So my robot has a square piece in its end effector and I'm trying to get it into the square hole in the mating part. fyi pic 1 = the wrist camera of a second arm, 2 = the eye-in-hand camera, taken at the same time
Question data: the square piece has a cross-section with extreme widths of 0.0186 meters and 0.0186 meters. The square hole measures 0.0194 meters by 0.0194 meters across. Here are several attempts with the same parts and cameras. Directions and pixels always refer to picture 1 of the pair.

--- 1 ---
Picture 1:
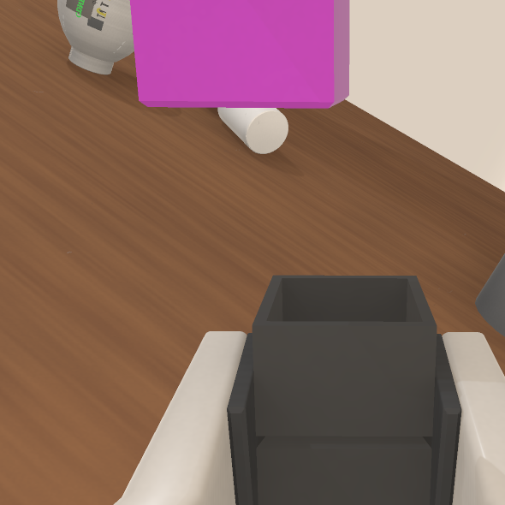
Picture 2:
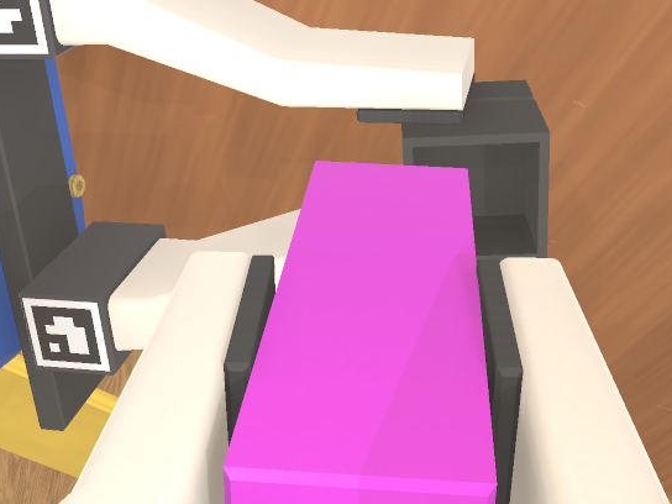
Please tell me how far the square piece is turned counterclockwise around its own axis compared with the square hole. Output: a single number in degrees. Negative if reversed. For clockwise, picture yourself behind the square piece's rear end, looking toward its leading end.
-5
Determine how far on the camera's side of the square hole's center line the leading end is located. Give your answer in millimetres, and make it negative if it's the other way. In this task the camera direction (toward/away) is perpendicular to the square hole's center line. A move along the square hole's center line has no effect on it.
12.8
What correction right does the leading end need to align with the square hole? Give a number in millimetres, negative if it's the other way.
10.4
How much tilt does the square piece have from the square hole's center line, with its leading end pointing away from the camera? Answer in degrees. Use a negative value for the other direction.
3
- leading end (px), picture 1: (257, 103)
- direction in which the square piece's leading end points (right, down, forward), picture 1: [0.00, 0.96, 0.29]

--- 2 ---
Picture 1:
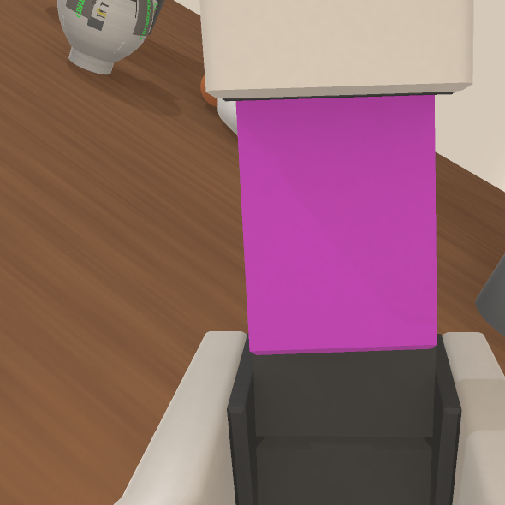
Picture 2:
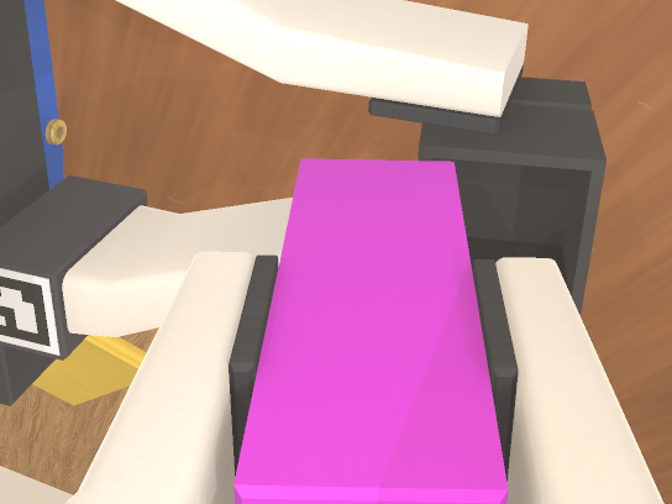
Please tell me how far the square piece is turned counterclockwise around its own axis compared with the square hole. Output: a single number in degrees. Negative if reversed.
1
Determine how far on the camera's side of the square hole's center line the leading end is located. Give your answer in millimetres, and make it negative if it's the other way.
15.9
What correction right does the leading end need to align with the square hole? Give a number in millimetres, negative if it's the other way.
0.3
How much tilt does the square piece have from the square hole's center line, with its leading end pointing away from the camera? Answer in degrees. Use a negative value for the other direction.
-6
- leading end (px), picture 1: (342, 329)
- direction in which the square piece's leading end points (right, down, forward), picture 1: [0.03, 0.99, 0.14]

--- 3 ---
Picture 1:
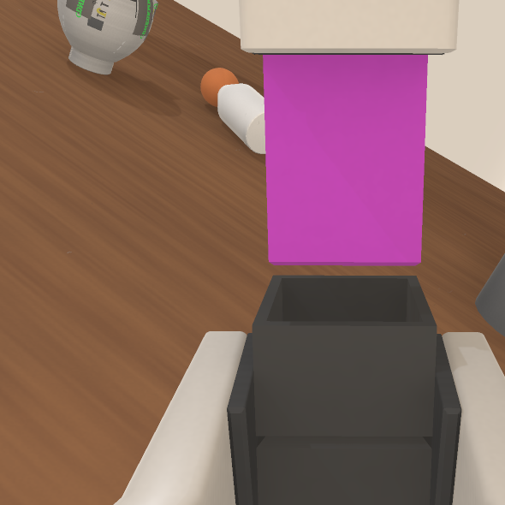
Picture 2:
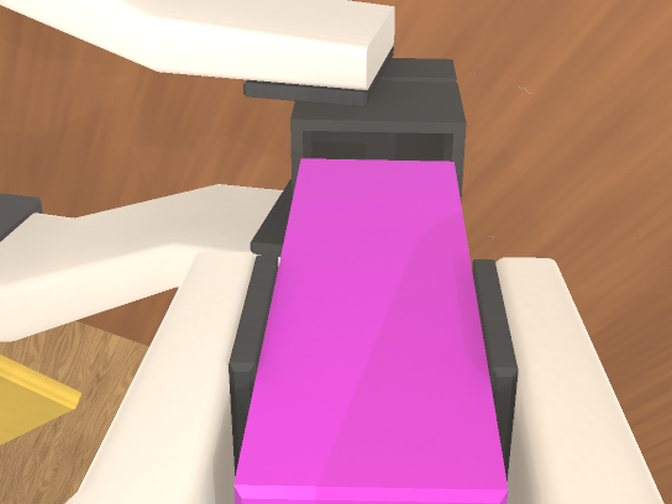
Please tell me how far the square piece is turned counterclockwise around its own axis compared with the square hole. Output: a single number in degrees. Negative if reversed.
0
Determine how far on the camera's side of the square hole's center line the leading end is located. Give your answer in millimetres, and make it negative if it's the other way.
0.0
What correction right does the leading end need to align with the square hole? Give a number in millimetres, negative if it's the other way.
0.0
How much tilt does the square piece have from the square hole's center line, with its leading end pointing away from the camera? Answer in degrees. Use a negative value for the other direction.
0
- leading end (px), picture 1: (344, 249)
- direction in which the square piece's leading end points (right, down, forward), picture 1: [0.00, 0.97, 0.24]

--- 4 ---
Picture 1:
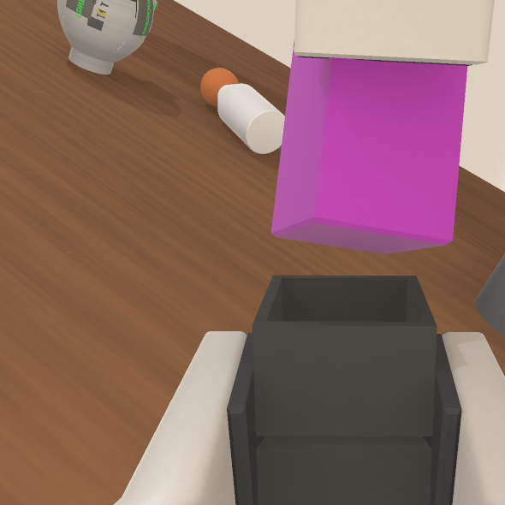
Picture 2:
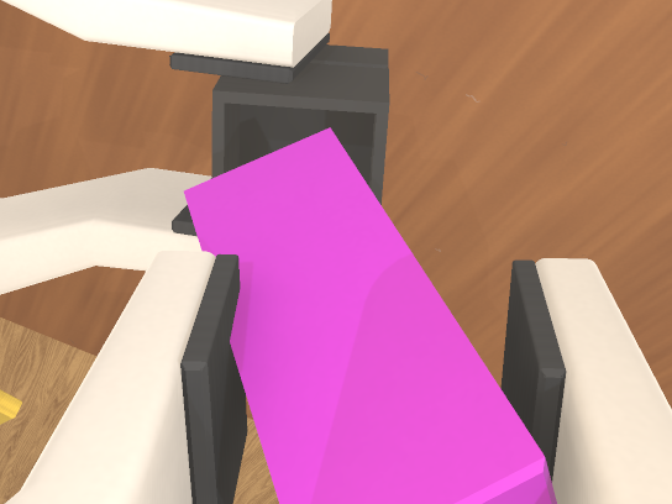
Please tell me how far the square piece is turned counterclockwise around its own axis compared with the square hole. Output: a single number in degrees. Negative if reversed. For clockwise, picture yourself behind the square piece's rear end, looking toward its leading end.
21
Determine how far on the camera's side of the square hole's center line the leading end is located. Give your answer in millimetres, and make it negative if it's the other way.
1.1
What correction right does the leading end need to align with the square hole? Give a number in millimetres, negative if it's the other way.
-1.5
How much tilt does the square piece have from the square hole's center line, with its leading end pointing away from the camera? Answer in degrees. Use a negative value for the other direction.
-21
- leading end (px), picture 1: (355, 240)
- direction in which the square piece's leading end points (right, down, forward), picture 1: [-0.10, 0.99, -0.11]
